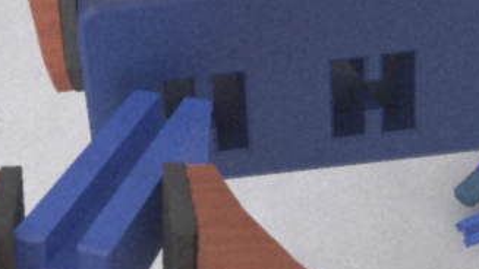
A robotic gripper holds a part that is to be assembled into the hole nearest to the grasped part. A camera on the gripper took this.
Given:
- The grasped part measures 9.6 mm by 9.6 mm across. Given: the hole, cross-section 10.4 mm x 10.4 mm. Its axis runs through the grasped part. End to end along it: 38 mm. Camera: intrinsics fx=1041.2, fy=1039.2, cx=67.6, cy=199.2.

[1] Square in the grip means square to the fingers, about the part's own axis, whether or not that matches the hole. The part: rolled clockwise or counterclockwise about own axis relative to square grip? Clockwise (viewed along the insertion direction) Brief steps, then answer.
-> Across its tip, its midline runs from (137, 124) to (206, 135)
Square in the fingers, that would run from (137, 126) to (207, 134)
So it's rolled about 2° clockwise
Answer: Clockwise
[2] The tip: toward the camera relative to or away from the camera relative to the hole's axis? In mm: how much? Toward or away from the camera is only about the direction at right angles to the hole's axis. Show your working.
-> Tip at (171, 130), hole at (206, 116)
Gap along the axis ≈ 6.3 mm
Pushed straight in, it lands at (168, 112)
Its miss has a component of 13.5 px toward the camera
Scale that way ≈ 7.24 px/mm
Offset = 13.5 / 7.24 = 1.9 mm
Answer: 1.9 mm toward
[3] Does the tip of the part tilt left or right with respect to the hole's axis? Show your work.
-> Tip at (171, 130)
30 mm back along its center line: (89, 246)
If it were straight, that would be at (193, 242)
The difference has a component of 102.6 px left
At about 10.15 px/mm, that's 102.6 / 10.15 = 10.1 mm
Its back end leans asin(10.1 / 30) = 20° that way, so its tip points right
Answer: Right
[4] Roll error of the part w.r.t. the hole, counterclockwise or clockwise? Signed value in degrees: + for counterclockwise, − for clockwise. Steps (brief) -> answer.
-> Across its tip, its midline runs from (137, 124) to (206, 135)
Matched to the hole, that would run from (137, 129) to (206, 130)
So it's rolled about 9° clockwise
Answer: -9
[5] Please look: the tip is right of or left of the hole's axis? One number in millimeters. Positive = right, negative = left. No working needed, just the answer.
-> -4.6
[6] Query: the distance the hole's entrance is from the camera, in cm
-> 13.6 cm
